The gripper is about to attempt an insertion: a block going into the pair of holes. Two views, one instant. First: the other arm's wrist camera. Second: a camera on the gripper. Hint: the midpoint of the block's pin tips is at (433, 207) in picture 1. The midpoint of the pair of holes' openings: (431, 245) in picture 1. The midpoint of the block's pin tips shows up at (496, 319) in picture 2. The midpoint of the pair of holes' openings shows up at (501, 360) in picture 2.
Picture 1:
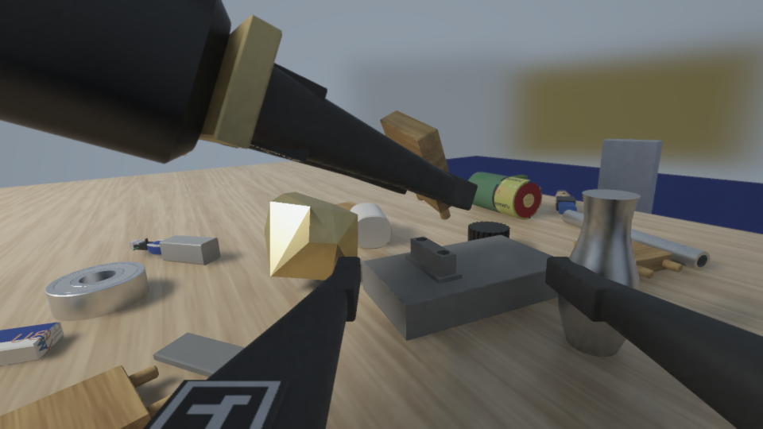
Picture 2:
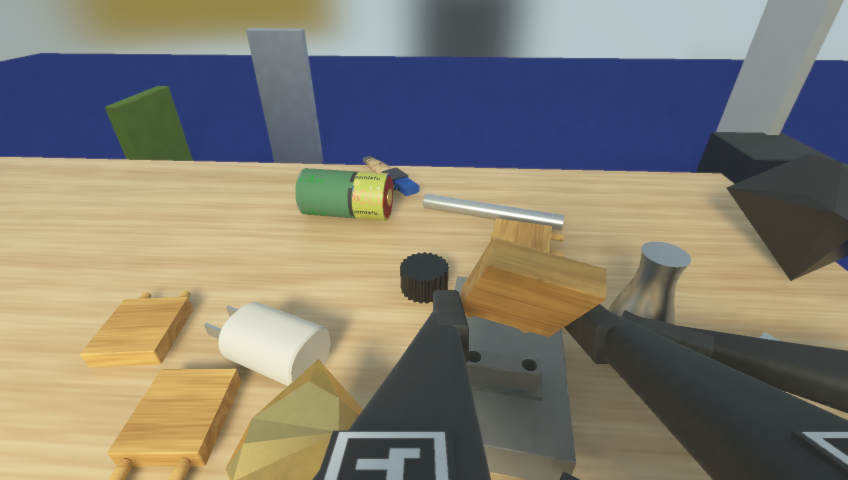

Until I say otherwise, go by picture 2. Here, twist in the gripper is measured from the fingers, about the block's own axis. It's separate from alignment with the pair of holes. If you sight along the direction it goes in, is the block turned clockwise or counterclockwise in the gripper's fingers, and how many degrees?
Clockwise, 14 degrees
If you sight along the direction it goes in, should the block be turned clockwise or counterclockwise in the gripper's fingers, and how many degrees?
Counterclockwise, 14 degrees
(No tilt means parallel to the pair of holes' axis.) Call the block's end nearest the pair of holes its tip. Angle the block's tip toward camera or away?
toward
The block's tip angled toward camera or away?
away
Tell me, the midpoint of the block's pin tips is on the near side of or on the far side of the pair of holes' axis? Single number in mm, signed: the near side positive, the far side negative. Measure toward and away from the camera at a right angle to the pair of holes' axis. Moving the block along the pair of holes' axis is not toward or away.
-2.8
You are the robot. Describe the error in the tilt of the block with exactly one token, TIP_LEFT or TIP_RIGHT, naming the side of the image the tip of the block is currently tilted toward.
TIP_LEFT
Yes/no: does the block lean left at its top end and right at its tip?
no
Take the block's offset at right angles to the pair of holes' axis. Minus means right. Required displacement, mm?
-3.6 mm
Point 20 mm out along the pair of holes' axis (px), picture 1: (431, 204)
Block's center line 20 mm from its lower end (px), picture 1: (422, 173)
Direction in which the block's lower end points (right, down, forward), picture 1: [0.33, 0.73, 0.59]
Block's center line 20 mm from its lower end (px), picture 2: (516, 300)
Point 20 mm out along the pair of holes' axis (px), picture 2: (507, 321)
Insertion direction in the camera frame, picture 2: [0.00, 0.84, 0.55]
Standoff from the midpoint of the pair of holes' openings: 17.5 mm
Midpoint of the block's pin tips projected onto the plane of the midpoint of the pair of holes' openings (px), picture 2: (492, 353)
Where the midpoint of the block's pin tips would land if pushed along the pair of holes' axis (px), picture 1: (433, 242)
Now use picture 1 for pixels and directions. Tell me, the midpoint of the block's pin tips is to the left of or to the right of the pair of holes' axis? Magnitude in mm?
0.8 mm right
